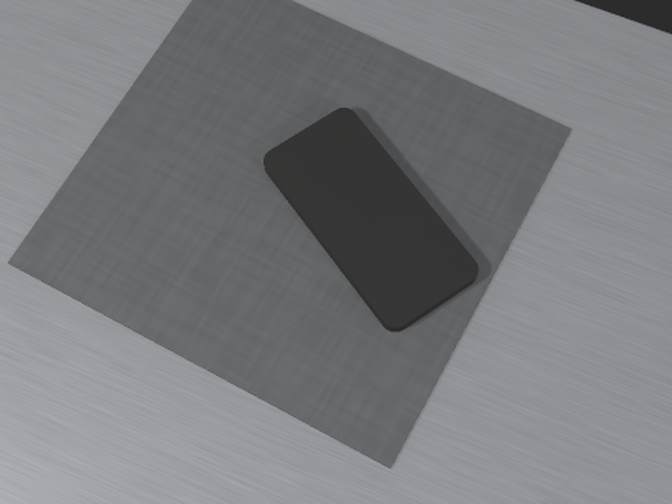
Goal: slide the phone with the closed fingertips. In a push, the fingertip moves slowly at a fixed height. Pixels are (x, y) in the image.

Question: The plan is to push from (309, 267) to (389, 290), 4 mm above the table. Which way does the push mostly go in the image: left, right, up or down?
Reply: right

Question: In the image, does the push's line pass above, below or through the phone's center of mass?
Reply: Below it

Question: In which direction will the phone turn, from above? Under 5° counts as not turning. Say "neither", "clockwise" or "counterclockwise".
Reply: counterclockwise
